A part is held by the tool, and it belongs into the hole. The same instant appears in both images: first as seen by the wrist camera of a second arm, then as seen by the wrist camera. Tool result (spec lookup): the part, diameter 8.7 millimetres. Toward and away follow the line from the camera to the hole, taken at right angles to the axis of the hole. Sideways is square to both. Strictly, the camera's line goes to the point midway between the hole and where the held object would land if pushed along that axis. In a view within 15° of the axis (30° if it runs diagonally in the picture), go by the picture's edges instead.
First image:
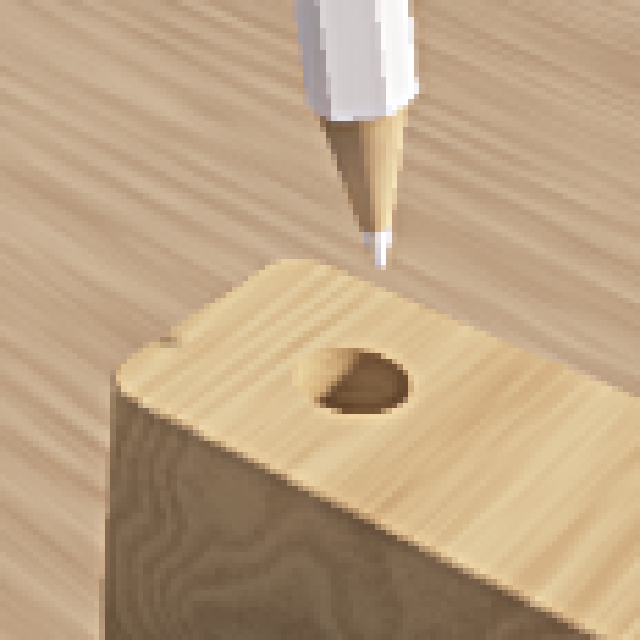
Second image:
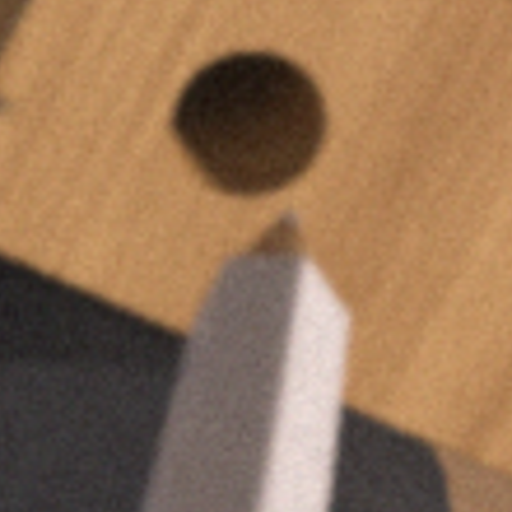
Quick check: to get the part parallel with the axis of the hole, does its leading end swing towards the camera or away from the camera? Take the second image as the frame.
Towards

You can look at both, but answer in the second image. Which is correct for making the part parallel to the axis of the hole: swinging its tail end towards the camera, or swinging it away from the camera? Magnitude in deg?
Away, 6°

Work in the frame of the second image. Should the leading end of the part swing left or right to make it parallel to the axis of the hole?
Left

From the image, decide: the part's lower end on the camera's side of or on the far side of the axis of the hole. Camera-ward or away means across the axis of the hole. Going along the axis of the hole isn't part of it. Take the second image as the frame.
Far side

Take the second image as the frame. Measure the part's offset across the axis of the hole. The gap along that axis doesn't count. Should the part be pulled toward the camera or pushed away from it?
pulled

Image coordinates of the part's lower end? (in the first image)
(379, 265)

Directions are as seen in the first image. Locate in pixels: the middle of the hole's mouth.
(352, 380)

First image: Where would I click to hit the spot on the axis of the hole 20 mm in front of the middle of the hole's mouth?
(382, 183)

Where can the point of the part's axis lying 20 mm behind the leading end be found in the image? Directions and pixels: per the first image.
(355, 41)

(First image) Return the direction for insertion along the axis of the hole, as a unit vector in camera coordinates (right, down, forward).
[-0.03, 0.79, 0.62]

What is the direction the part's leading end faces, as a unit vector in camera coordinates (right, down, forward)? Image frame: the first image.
[0.19, 0.82, 0.55]

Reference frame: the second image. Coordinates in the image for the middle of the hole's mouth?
(249, 124)

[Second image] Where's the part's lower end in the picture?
(290, 215)

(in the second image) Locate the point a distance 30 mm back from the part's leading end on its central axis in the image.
(247, 441)

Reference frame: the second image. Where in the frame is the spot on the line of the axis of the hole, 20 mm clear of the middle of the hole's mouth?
(297, 250)

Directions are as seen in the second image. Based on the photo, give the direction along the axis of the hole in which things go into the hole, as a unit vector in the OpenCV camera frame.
[-0.01, -0.25, 0.97]

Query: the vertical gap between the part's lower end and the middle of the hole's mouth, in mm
12.7 mm

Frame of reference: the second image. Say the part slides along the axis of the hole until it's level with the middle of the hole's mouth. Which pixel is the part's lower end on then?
(260, 138)

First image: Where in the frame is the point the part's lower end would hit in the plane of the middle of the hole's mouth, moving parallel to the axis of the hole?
(360, 387)
